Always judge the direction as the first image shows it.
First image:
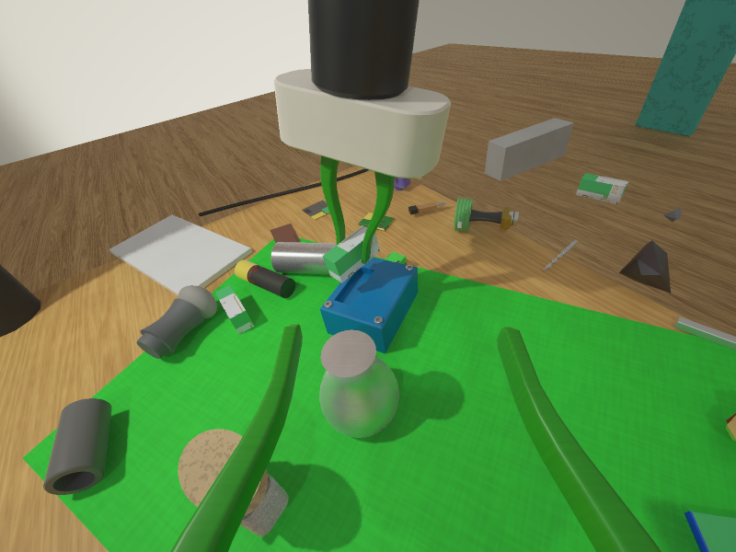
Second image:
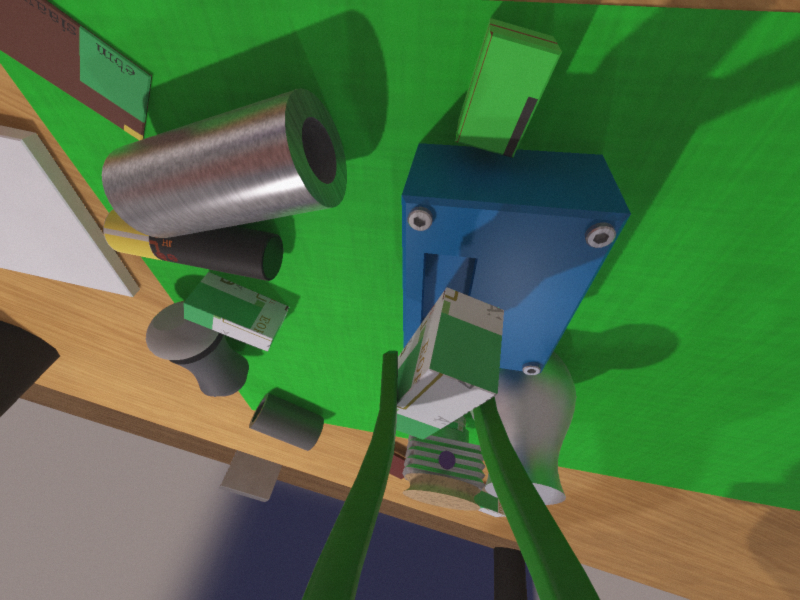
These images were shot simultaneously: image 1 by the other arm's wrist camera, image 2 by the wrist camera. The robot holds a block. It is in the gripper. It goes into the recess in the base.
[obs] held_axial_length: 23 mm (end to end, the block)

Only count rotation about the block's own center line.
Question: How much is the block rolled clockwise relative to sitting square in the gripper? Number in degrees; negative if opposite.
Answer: +17
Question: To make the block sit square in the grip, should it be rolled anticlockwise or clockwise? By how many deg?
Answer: Anticlockwise, 17°
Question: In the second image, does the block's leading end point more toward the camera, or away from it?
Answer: Away
